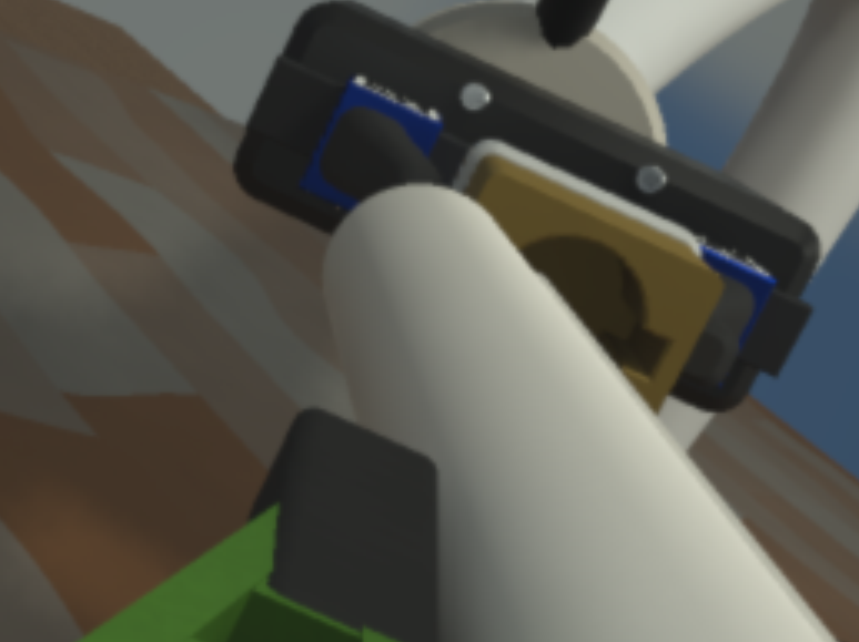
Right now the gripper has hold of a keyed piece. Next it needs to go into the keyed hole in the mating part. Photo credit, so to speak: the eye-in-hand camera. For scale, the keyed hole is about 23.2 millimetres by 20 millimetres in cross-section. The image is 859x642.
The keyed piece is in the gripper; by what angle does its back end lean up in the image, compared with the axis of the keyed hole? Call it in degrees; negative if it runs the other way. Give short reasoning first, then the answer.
Tip at (416, 276)
50 mm back along its center line: (517, 482)
If it were straight, that would be at (417, 422)
The difference has a component of 59.4 px down in the image
At about 13.84 px/mm, that's 59.4 / 13.84 = 4.3 mm
Its back end leans asin(4.3 / 50) = 5° that way, so its tip points up in the image
So: -5
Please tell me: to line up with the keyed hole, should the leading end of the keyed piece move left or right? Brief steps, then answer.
Tip at (416, 276), keyed hole at (563, 315)
Gap along the axis ≈ 31.3 mm
Pushed straight in, it lands at (416, 226)
Its miss has a component of 149.5 px left
Scale that way ≈ 8.0 px/mm
Offset = 149.5 / 8.0 = 18.7 mm
So: Right
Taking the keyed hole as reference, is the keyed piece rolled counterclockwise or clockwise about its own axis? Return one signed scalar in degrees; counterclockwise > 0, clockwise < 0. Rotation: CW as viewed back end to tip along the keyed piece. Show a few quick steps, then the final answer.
Across its tip, its midline runs from (309, 257) to (522, 295)
Matched to the keyed hole, that would run from (317, 233) to (513, 318)
So it's rolled about 14° counterclockwise
So: 14
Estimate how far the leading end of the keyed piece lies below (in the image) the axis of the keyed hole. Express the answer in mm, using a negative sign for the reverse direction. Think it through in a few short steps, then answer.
Tip at (416, 276), keyed hole at (563, 315)
Gap along the axis ≈ 31.3 mm
Pushed straight in, it lands at (416, 226)
Its miss has a component of 86.3 px up in the image
Scale that way ≈ 7.77 px/mm
Offset = 86.3 / 7.77 = 11.1 mm
So: -11.1
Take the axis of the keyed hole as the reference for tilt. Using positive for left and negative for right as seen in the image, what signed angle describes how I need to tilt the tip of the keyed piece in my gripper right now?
-8°
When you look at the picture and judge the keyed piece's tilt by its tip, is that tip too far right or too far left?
The tip is too far left.
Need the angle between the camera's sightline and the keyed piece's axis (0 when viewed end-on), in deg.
19 degrees
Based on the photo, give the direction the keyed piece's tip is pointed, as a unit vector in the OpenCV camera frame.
[-0.04, -0.21, 0.98]
